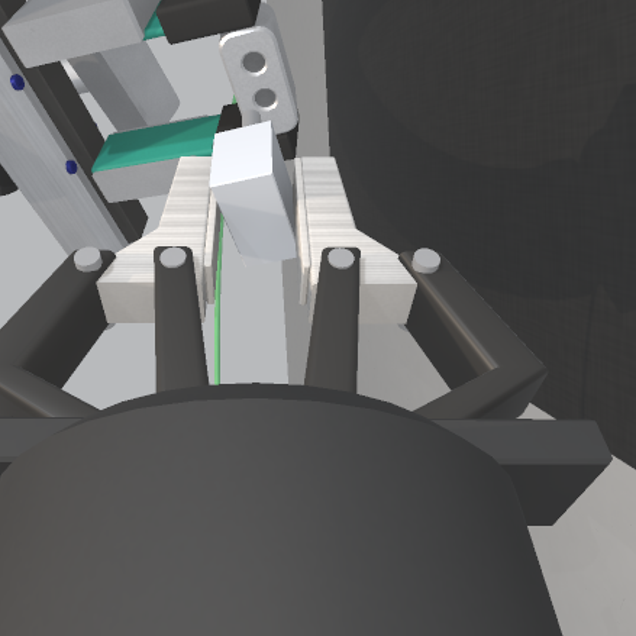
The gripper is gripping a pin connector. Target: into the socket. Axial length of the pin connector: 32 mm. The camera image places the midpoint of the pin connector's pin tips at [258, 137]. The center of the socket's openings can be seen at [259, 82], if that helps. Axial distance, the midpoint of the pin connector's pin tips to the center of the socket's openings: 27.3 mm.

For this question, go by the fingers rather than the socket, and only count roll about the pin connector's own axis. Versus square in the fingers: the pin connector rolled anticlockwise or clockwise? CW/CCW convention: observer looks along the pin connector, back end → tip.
Anticlockwise
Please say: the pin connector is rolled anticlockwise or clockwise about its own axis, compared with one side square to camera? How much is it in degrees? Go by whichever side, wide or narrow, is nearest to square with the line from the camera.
16° anticlockwise
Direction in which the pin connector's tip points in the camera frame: [0.00, -0.66, 0.75]
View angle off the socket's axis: 29°
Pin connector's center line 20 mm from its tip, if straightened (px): [258, 188]
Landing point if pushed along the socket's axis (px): [258, 82]
